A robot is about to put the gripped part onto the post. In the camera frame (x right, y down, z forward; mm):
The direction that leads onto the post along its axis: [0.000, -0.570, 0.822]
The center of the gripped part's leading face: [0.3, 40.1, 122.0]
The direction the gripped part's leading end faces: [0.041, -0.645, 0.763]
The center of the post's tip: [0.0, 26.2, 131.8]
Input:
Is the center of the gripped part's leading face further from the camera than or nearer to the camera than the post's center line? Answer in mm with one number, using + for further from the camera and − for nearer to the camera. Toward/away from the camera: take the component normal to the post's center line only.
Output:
5.9
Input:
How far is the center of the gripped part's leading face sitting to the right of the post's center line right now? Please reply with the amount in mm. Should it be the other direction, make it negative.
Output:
0.3
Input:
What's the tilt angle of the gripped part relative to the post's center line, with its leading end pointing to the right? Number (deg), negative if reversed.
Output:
2
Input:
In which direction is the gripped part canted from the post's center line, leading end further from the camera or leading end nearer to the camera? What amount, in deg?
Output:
Nearer, 5°
